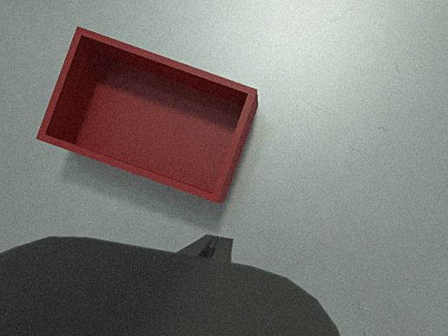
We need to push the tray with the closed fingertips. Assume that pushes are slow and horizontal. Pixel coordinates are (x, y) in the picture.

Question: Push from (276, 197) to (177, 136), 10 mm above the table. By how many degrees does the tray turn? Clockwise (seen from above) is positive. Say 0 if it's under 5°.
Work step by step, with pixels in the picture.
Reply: In the picture, it goes mostly left.
The center of mass is at (158, 122).
The push's line passes through the center of mass.
Pushing left, through the center of mass, slides it with almost no turn.
Answer: 0
